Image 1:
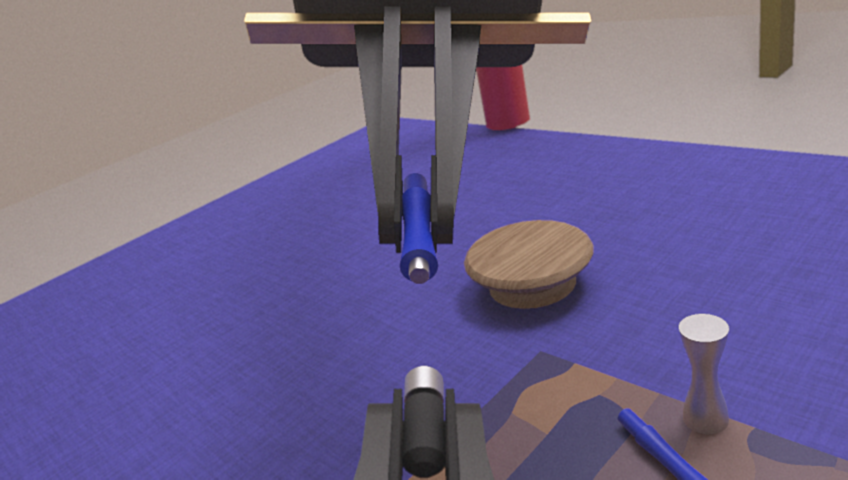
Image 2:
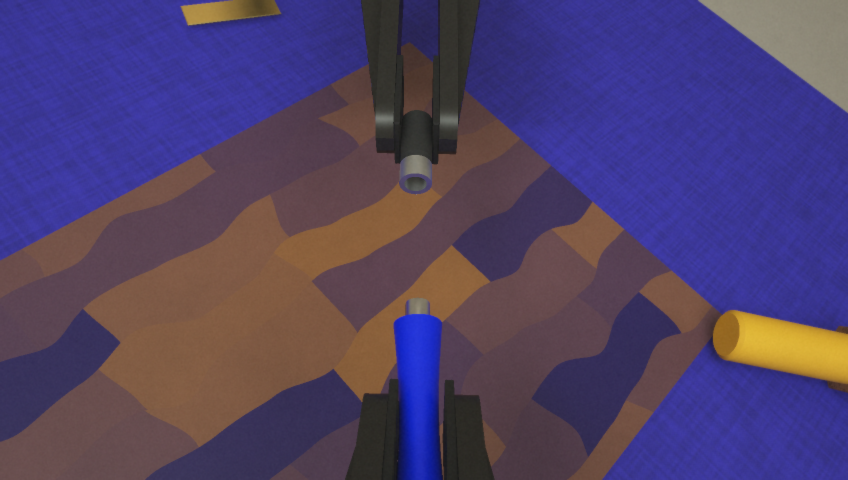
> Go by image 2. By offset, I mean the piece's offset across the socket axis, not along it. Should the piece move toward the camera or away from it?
away
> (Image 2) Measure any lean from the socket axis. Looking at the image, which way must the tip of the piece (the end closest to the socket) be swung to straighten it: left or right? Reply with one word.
right
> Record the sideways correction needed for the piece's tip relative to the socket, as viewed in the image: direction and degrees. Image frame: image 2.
Right, 1.7°
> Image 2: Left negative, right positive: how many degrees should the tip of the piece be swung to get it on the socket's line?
1.7°
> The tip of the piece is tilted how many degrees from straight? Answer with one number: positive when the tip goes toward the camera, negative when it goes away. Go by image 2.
+1.8°
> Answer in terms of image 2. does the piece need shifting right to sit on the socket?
no
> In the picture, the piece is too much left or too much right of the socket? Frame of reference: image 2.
Too much right
